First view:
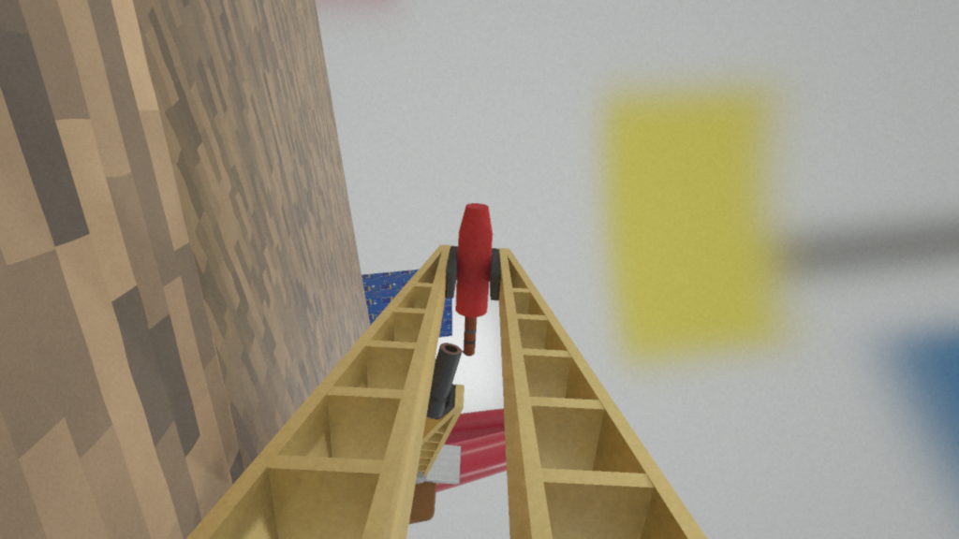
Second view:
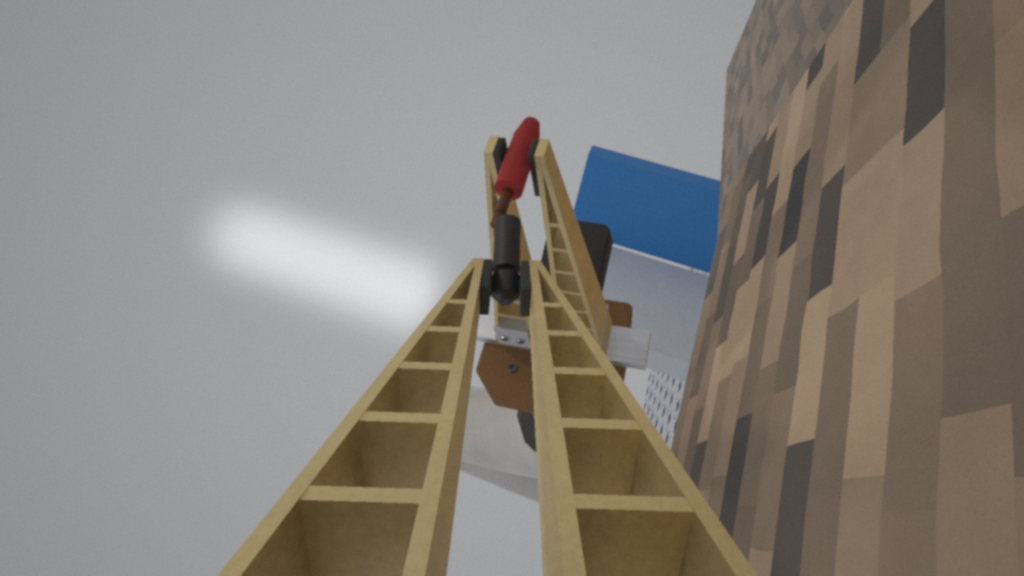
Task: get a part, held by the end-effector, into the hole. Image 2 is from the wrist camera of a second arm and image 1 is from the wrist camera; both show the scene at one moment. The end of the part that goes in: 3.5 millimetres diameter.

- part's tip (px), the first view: (468, 354)
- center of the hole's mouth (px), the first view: (451, 348)
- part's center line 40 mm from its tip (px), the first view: (476, 217)
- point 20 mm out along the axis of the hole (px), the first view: (469, 287)
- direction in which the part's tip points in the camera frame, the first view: [-0.06, 0.92, 0.38]
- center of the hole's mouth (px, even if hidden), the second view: (507, 222)
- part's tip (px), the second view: (495, 227)
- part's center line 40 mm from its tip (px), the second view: (529, 129)
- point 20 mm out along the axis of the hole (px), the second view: (510, 165)
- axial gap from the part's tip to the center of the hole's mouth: 2.9 mm
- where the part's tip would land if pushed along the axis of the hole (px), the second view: (494, 235)
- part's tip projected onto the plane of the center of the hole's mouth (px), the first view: (466, 362)
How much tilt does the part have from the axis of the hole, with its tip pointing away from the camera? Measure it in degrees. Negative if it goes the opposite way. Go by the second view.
-1
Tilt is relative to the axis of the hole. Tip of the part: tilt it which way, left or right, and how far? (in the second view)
13° to the right
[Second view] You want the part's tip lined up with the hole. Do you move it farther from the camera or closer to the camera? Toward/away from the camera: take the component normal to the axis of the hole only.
closer
